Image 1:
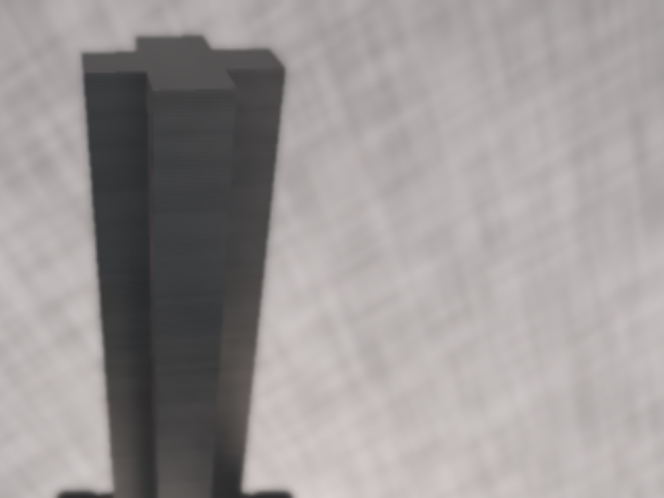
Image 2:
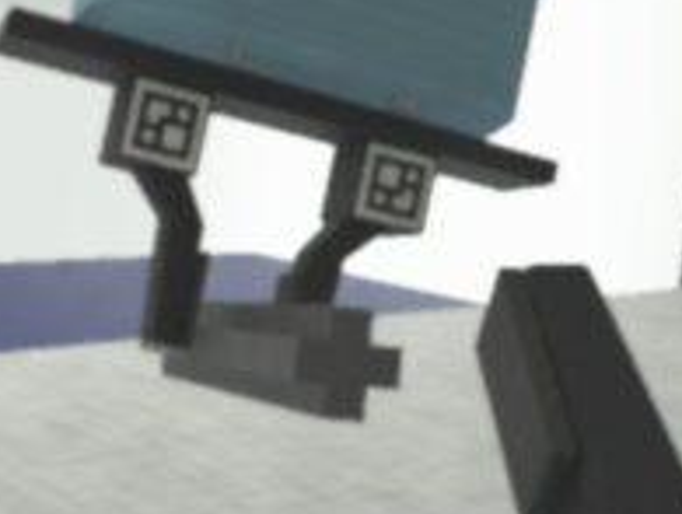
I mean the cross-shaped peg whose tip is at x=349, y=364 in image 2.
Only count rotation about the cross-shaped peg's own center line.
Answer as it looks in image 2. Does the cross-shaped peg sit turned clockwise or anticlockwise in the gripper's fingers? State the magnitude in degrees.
7 degrees anticlockwise
